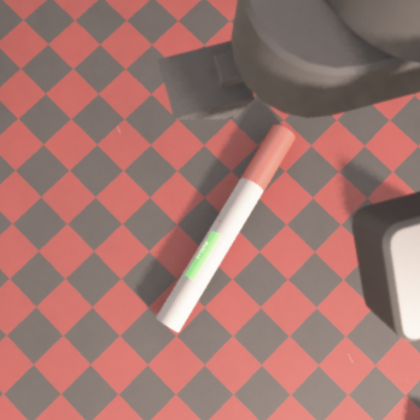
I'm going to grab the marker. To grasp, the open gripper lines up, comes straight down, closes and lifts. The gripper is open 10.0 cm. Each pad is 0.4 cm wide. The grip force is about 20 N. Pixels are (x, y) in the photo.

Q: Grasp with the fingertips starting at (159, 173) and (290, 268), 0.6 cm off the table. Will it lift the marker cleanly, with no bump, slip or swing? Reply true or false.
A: true
